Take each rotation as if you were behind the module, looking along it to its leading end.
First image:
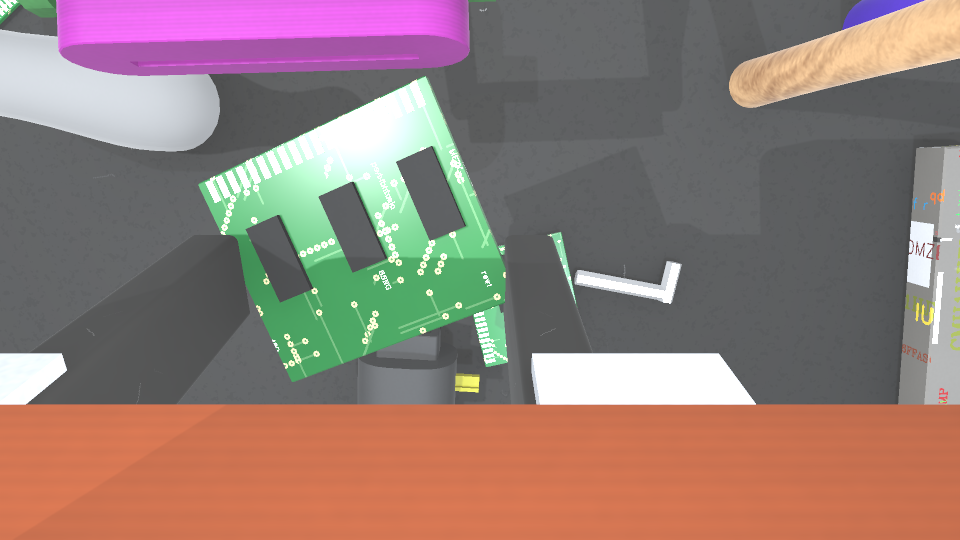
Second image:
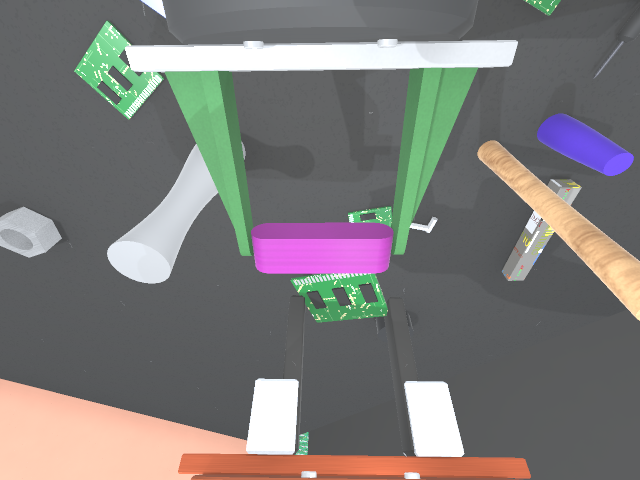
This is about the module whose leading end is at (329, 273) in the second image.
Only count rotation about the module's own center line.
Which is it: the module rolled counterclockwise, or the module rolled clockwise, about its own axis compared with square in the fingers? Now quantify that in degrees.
9° counterclockwise
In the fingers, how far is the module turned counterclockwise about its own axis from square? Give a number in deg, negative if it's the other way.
9
